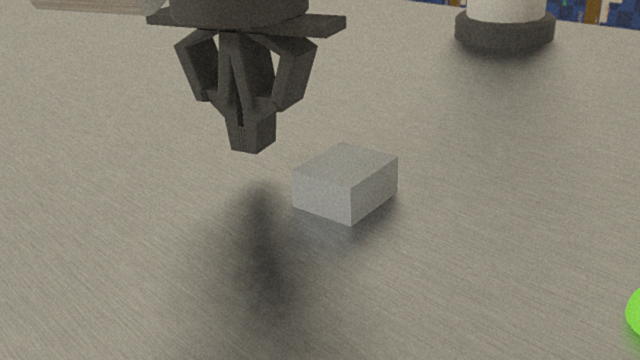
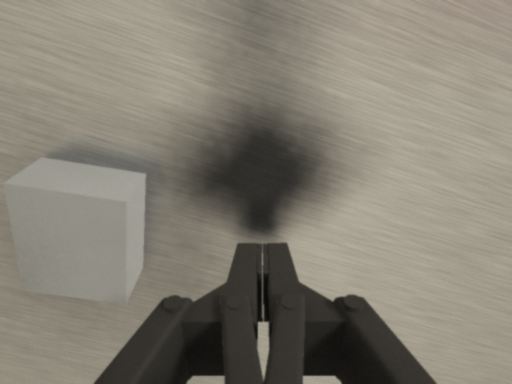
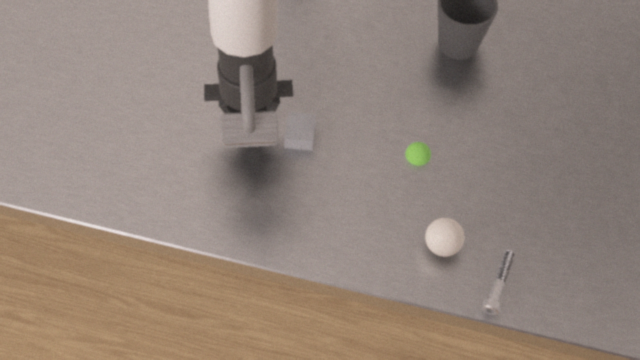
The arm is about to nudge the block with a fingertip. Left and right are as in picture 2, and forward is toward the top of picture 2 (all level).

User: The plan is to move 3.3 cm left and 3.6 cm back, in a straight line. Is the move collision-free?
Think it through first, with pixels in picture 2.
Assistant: Path of the gripper's tip: (262, 267) to (174, 342)
Height above the table: 1.5 cm to 1.5 cm
Nothing is in the way.
Answer: Yes

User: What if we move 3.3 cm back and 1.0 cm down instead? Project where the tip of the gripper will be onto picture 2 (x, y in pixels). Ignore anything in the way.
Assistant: (261, 315)

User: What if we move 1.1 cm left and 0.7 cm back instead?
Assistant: (231, 284)
